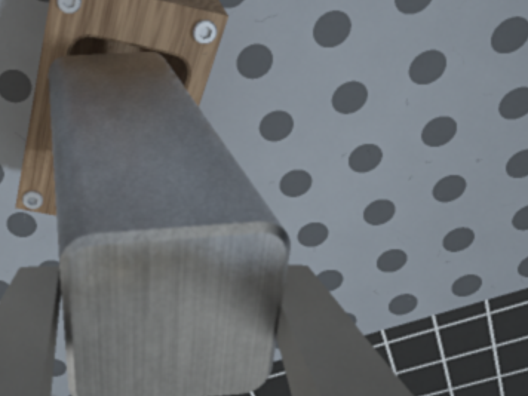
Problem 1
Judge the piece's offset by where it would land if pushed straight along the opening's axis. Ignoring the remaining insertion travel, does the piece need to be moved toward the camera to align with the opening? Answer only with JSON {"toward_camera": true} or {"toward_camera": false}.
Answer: {"toward_camera": false}

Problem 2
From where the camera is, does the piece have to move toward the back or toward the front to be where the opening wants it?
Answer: back

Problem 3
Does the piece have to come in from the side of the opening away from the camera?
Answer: No

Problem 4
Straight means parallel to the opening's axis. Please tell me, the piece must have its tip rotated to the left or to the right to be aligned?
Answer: To the right.

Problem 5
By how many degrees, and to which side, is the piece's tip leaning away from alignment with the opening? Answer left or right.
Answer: 7 degrees, left

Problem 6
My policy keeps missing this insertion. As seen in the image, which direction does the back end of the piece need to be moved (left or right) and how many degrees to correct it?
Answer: Left, 7 degrees

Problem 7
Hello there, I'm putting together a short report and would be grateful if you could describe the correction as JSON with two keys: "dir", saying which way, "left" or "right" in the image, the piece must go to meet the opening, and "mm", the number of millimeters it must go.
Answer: {"dir": "right", "mm": 3}

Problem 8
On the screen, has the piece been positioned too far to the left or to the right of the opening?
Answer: It has been positioned too far to the left.

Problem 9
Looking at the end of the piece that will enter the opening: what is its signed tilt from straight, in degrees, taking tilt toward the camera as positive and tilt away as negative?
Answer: -4°

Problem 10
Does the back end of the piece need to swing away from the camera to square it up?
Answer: Yes

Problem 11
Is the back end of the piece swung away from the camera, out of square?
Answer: No

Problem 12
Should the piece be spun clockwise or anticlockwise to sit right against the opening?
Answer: clockwise
